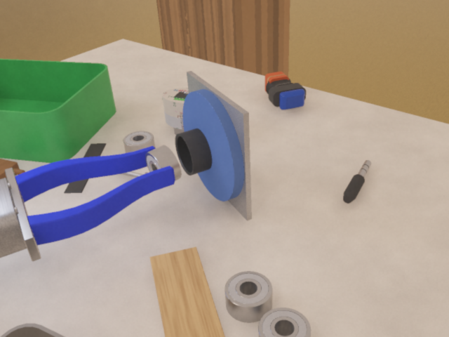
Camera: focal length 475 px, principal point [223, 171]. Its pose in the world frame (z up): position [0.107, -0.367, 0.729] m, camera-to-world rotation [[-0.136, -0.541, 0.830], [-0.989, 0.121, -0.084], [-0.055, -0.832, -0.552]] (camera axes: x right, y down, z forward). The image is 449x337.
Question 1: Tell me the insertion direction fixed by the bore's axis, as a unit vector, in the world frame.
[0.35, -0.94, 0.00]
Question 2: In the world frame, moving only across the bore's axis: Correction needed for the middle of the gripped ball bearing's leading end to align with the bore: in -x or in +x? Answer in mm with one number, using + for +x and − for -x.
3.0
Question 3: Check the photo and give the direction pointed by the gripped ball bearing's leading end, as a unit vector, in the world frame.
[0.50, -0.86, 0.08]
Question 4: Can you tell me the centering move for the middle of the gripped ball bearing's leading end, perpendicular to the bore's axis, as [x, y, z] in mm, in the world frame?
[3.0, 1.1, 0.7]
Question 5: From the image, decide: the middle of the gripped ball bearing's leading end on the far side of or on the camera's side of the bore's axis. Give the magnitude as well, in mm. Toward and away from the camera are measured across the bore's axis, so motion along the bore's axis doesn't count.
Can't tell exactly from this view: somewhere between 4.0 mm to the camera's side and 7.0 mm to the far side. I'd look again from closer, or from another side.
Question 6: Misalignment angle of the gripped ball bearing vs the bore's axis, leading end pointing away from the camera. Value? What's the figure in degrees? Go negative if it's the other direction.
5
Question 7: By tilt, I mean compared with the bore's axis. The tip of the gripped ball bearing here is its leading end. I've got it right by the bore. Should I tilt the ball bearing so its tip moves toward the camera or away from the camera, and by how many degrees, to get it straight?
Tip toward the camera, 5°
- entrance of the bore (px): [183, 154]
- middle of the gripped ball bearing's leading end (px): [170, 162]
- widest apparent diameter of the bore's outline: 38 px
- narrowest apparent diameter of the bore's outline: 12 px
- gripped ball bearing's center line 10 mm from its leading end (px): [160, 167]
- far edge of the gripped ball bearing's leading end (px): [164, 164]
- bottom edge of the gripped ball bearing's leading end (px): [179, 178]
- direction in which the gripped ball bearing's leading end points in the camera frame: [0.78, -0.44, 0.44]
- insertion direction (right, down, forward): [0.88, -0.30, 0.37]
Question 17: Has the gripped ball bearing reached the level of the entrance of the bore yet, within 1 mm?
no
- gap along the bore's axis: 13.2 mm
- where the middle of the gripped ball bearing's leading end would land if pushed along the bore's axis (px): [185, 157]
